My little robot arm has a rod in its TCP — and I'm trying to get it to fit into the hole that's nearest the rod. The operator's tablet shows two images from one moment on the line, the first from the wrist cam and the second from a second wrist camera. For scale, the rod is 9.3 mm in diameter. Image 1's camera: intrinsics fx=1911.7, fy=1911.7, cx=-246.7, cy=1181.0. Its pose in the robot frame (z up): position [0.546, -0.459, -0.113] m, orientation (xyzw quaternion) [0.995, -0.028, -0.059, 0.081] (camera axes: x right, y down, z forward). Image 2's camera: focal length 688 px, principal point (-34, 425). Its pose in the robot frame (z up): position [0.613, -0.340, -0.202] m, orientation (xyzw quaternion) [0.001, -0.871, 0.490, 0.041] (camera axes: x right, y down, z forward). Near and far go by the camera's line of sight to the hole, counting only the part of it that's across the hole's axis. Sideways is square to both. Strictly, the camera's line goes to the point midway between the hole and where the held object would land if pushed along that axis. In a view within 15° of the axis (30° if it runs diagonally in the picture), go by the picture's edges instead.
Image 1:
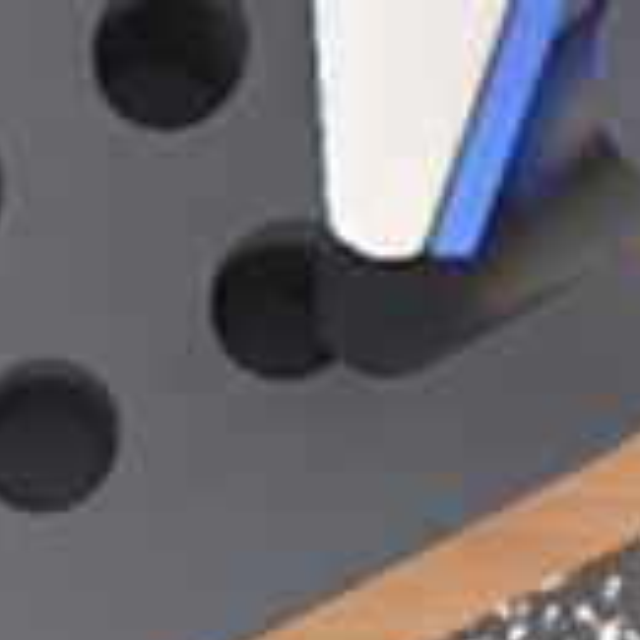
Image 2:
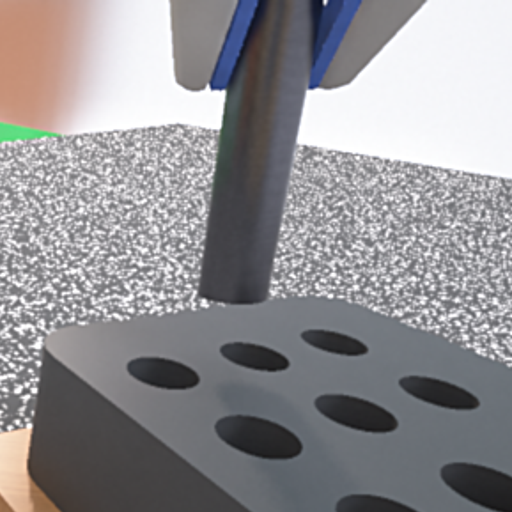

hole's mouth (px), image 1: (288, 300)
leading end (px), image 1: (395, 293)
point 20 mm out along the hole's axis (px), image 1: (350, 187)
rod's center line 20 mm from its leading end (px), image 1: (522, 200)
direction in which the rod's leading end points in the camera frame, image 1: [0.03, -0.23, 0.97]
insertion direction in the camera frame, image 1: [0.11, -0.16, 0.98]
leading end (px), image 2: (231, 294)
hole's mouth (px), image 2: (254, 356)
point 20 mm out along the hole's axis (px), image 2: (300, 212)
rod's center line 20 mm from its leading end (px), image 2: (257, 137)
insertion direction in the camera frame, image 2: [-0.07, 0.85, 0.52]
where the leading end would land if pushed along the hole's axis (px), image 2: (216, 347)
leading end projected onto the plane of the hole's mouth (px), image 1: (367, 331)
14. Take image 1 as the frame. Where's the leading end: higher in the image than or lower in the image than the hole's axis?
lower
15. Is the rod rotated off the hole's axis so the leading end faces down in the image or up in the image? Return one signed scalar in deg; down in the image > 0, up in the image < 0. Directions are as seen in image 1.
-4
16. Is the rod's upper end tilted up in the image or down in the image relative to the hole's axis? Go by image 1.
down
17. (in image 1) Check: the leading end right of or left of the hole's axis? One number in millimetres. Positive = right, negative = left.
4.8
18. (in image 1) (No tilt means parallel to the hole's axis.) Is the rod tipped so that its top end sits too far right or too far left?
right
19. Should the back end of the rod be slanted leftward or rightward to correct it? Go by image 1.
It should be slanted leftward.
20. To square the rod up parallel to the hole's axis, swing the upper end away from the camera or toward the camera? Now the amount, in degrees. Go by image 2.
2° toward
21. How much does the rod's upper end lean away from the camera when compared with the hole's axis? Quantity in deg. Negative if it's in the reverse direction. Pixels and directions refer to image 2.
2
